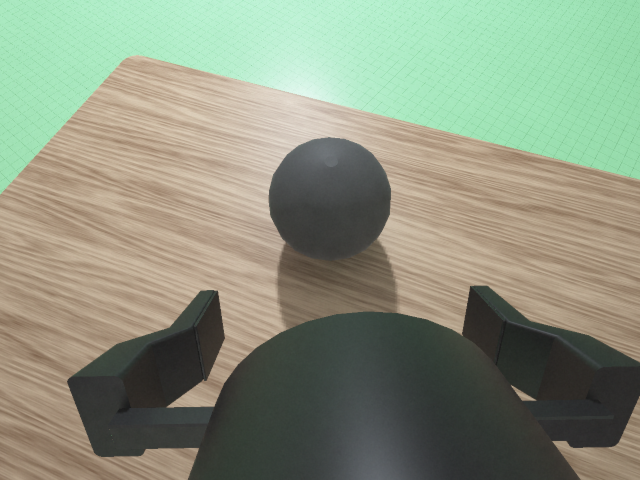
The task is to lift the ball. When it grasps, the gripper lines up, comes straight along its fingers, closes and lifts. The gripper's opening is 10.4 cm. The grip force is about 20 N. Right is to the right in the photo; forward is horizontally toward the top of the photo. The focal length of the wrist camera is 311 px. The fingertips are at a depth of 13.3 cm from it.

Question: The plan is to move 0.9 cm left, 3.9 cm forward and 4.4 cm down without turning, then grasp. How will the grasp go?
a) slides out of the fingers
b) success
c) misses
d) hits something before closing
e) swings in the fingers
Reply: a
